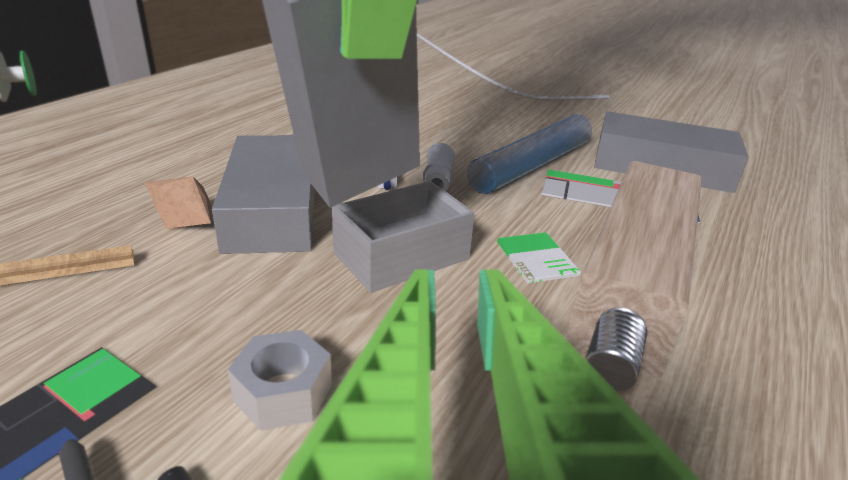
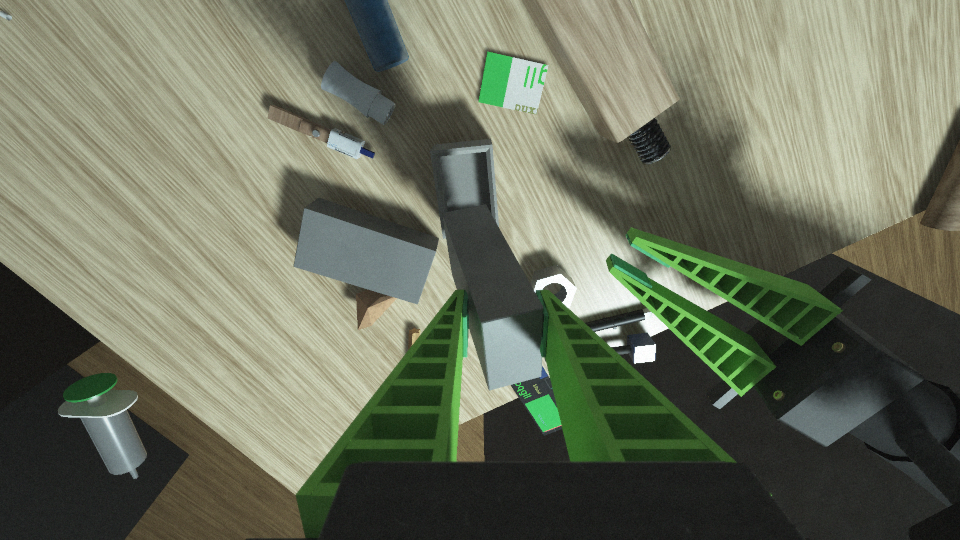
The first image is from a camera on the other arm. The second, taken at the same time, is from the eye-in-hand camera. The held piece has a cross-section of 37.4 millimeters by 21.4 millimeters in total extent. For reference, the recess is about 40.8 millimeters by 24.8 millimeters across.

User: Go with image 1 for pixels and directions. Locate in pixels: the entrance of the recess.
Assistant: (403, 209)
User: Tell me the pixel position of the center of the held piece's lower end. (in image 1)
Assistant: (361, 170)
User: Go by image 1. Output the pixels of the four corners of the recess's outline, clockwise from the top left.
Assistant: (343, 207), (428, 185), (462, 210), (374, 236)
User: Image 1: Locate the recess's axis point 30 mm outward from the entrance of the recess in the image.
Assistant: (406, 139)
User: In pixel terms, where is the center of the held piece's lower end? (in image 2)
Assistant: (467, 240)
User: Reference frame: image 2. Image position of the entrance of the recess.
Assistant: (466, 194)
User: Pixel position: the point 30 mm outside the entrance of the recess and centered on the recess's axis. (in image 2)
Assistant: (465, 210)
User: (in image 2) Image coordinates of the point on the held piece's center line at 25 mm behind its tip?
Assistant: (480, 270)
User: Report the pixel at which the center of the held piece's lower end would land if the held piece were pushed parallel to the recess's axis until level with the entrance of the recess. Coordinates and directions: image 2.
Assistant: (468, 227)
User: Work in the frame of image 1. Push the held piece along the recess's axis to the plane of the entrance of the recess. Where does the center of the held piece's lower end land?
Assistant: (361, 219)
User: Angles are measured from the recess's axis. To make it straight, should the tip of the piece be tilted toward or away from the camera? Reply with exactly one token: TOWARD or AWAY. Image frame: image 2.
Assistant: AWAY
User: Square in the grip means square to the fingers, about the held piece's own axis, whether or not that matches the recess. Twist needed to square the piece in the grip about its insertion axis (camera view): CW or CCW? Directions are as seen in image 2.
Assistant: CW
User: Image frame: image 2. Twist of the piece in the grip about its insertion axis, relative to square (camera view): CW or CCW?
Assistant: CCW
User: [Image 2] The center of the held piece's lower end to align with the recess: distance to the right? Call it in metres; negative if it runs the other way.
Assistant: -0.0022
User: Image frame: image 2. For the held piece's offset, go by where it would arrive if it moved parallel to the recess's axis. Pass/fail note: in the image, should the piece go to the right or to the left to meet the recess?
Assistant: To the left
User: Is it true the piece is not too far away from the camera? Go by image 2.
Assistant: No
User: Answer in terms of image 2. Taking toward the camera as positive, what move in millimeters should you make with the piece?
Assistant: 18.3 mm
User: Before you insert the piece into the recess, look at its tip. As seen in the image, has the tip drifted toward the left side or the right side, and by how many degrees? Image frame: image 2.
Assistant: The left side, 14.3 degrees
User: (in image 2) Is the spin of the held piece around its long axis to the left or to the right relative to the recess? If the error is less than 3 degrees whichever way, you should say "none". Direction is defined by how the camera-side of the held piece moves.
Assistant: none
